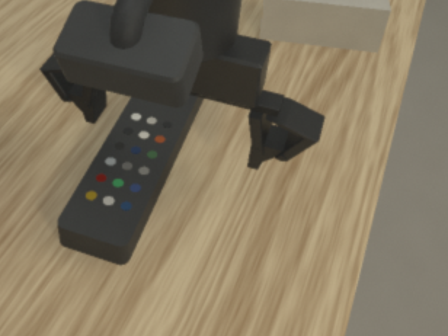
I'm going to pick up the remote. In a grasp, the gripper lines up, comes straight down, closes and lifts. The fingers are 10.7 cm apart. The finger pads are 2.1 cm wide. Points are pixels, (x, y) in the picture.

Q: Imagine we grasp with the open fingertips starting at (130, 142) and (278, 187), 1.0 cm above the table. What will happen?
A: A finger hits the remote on the way in.
